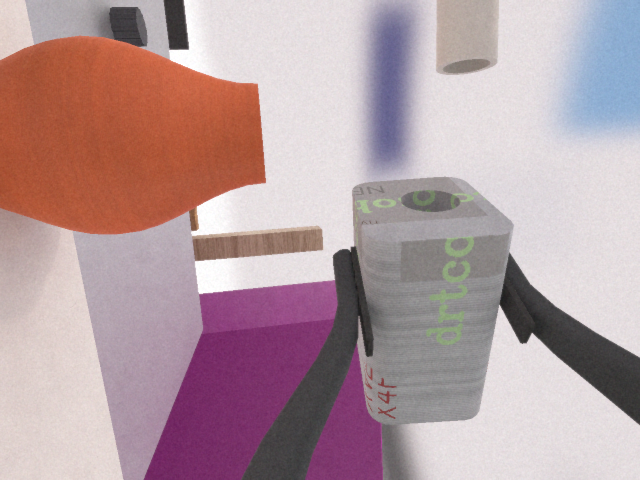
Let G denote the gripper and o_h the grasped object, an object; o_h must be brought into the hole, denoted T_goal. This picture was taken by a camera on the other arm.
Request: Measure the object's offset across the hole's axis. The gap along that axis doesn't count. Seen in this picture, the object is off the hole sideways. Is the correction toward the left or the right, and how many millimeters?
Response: Toward the left, 6 mm

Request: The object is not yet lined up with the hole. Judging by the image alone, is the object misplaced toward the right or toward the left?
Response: Toward the right

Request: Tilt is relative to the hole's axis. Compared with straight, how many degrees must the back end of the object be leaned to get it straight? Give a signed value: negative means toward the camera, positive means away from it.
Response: -19.0°

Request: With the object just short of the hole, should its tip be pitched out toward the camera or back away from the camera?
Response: Back away from the camera

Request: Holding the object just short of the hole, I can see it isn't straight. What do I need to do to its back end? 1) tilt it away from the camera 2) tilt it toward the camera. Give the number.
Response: 2

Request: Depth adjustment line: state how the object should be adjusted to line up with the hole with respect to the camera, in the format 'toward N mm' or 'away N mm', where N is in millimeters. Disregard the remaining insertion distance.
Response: toward 2 mm

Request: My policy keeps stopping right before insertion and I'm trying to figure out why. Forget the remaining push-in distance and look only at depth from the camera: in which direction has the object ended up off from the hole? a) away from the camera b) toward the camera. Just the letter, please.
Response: a

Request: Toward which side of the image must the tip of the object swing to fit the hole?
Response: Left
